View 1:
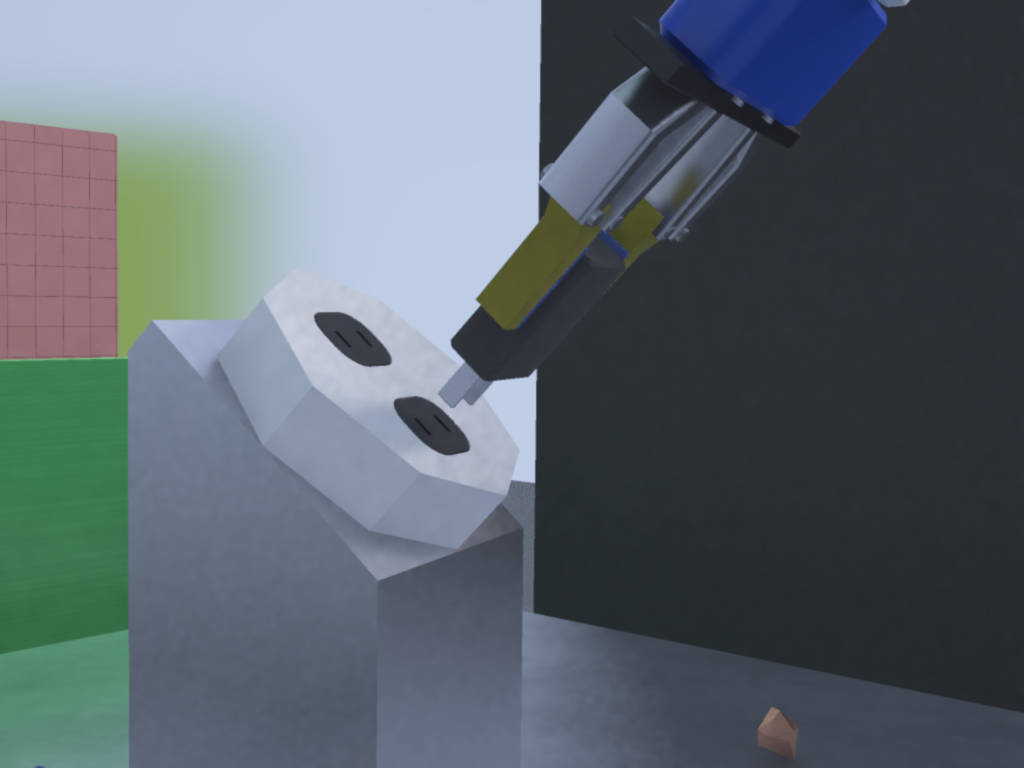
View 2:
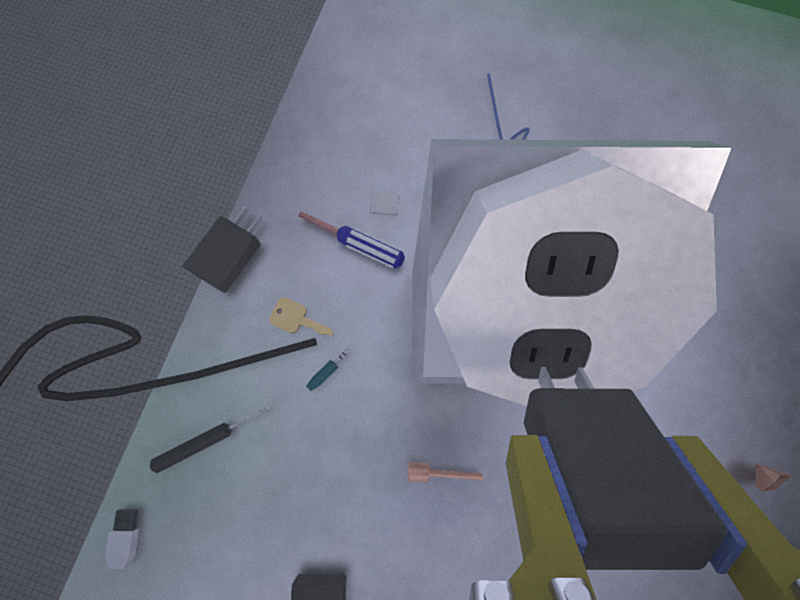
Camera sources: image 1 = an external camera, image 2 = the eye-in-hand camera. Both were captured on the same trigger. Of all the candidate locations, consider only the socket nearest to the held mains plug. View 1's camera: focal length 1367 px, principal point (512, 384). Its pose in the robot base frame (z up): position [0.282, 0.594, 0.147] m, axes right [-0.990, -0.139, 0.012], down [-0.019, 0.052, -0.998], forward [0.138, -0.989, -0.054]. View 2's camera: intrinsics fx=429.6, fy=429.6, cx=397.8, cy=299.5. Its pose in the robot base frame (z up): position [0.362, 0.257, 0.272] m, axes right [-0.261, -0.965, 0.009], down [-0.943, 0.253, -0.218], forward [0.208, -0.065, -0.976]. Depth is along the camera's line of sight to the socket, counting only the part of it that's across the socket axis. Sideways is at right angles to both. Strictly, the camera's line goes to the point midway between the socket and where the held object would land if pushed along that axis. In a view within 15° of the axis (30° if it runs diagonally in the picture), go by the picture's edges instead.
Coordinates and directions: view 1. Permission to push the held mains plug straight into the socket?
Yes. It's lined up and straight, so guide it straight in.
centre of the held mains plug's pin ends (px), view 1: (454, 399)
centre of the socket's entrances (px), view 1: (432, 425)
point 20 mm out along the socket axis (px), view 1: (475, 377)
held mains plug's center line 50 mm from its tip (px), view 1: (564, 274)
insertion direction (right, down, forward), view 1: [-0.63, 0.71, 0.31]
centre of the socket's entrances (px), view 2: (550, 355)
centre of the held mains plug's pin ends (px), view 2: (559, 373)
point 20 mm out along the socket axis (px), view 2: (569, 392)
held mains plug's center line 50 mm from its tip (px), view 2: (625, 505)
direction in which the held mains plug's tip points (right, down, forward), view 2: [0.00, -0.50, 0.86]
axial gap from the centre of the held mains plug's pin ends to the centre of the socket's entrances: 11 mm
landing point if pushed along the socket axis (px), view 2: (550, 355)
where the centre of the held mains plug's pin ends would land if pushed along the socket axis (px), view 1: (432, 425)
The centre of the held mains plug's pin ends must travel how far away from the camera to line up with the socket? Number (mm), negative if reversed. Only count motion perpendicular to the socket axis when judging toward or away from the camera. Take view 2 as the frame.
0
